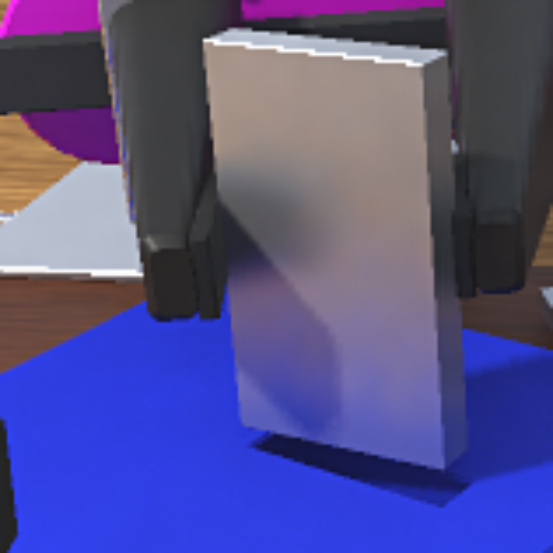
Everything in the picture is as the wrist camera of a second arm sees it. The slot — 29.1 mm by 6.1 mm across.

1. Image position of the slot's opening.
(358, 462)
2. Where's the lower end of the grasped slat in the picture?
(352, 437)
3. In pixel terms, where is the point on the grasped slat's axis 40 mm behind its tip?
(329, 125)
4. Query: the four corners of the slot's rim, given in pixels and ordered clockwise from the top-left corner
(251, 445), (284, 424), (471, 481), (440, 504)
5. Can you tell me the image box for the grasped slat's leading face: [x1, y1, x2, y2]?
[241, 406, 467, 471]
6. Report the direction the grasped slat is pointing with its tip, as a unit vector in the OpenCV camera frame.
[0.03, 0.94, 0.34]
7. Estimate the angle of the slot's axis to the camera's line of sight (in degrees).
61 deg
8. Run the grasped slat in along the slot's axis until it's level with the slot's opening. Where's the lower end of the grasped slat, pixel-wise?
(354, 455)
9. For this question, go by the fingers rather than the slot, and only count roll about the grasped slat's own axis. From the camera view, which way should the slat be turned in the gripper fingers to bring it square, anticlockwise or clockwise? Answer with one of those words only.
anticlockwise
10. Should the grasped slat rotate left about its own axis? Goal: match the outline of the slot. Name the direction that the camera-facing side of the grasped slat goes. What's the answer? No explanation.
Yes
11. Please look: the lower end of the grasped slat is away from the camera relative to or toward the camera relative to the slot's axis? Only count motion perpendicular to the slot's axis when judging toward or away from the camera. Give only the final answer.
Away
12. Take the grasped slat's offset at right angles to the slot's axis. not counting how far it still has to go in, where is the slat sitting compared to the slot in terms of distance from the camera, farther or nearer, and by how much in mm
farther, 2.0 mm
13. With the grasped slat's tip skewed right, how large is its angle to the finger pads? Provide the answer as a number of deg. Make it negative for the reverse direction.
-1
